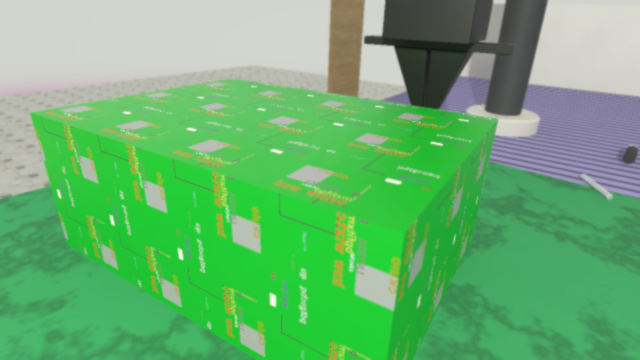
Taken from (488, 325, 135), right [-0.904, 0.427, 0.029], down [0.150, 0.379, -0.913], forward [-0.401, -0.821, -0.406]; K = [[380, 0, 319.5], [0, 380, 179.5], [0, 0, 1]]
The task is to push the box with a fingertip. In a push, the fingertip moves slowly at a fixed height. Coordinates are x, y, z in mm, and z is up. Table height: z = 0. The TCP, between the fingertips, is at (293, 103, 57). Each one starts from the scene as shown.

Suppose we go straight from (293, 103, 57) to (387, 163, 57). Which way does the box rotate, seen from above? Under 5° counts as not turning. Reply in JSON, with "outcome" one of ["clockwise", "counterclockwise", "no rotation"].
{"outcome": "clockwise"}

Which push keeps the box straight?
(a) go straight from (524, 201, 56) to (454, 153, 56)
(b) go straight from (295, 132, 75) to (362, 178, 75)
(a)

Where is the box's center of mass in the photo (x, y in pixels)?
(275, 183)

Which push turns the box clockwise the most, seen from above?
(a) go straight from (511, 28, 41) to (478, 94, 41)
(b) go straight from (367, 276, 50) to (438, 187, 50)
(b)

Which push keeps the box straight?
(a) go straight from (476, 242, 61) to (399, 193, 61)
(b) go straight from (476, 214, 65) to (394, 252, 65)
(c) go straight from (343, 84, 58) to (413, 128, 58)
(c)
